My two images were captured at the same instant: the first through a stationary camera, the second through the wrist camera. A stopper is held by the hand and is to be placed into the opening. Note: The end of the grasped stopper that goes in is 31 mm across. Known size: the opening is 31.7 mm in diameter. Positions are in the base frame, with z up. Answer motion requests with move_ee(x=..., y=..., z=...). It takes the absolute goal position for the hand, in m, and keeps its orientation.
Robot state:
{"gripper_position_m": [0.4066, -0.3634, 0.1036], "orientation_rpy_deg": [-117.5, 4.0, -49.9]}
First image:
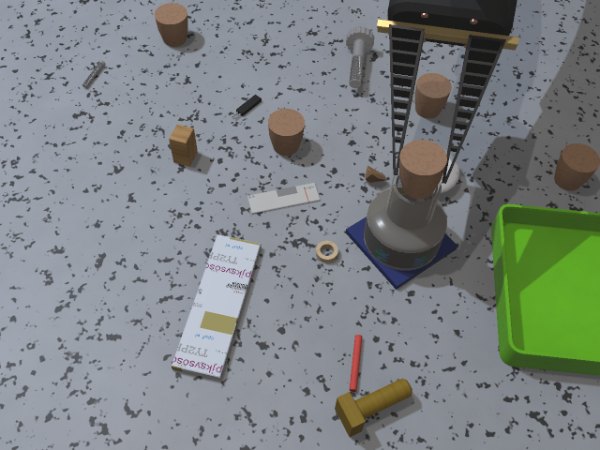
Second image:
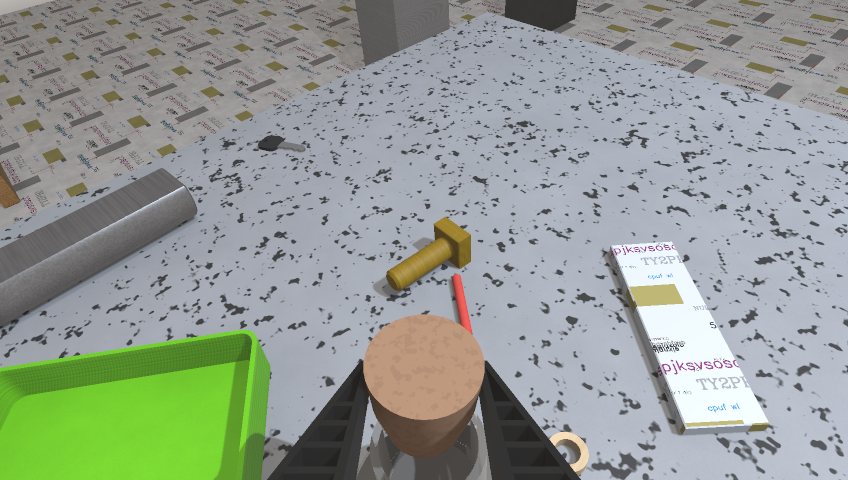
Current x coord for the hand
0.4066 m

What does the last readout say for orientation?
[-117.5, 4.0, -49.9]
